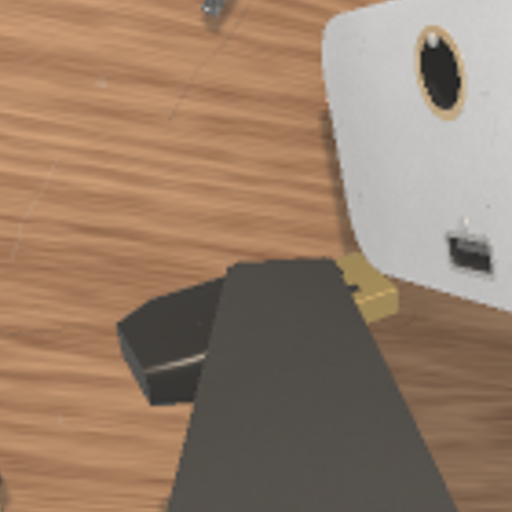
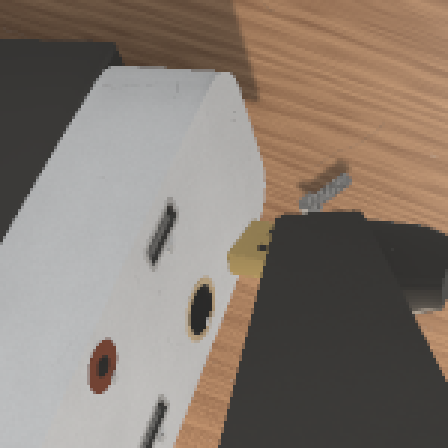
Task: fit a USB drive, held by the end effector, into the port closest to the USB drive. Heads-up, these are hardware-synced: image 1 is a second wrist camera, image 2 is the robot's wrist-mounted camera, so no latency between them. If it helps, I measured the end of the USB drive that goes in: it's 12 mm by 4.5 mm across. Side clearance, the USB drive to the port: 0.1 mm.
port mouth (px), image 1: (469, 254)
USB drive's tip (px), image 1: (378, 281)
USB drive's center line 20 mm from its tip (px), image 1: (258, 322)
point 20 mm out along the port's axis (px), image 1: (357, 287)
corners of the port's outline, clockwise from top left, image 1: (447, 236), (488, 244), (492, 274), (452, 264)
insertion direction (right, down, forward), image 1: [0.94, -0.23, 0.27]
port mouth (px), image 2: (162, 233)
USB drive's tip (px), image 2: (240, 245)
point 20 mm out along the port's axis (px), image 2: (258, 248)
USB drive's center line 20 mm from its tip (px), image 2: (343, 260)
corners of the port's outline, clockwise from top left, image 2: (170, 201), (177, 216), (154, 266), (146, 252)
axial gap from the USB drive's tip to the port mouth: 16 mm
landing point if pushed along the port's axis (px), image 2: (162, 233)
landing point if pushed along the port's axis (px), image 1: (469, 254)
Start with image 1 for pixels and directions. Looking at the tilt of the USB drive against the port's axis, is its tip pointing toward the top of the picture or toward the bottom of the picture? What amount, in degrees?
3° up
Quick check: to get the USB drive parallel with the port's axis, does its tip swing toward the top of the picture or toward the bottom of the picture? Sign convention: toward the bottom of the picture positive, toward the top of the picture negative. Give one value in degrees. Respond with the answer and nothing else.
3
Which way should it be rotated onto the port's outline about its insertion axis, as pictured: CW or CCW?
CCW
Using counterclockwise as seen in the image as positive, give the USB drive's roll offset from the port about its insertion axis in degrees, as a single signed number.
-22
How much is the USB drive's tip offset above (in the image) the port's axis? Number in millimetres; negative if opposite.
0
